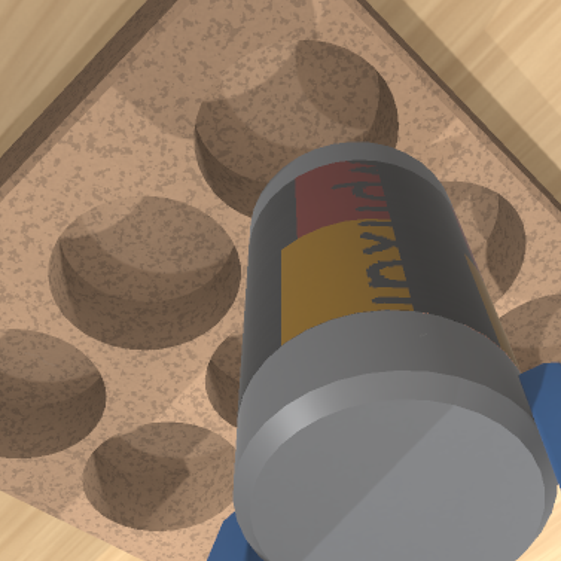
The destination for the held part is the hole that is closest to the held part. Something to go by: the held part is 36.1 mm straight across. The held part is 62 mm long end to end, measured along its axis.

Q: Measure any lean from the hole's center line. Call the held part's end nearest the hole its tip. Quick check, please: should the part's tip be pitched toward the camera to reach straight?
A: Yes
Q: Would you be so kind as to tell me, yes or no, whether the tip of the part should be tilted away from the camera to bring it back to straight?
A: No
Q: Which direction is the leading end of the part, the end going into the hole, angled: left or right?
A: right
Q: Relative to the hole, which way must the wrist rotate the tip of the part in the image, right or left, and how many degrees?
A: Left, 5 degrees
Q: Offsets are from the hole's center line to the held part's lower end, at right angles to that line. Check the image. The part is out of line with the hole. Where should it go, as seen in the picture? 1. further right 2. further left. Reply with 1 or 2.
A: 2
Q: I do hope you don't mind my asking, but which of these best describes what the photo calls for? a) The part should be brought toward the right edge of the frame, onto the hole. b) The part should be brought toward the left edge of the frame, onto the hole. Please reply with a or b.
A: b
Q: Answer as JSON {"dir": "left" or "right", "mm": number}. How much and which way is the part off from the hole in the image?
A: {"dir": "right", "mm": 4.2}
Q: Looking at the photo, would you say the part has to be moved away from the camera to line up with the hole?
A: No
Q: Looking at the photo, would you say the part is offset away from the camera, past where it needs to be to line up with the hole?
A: Yes
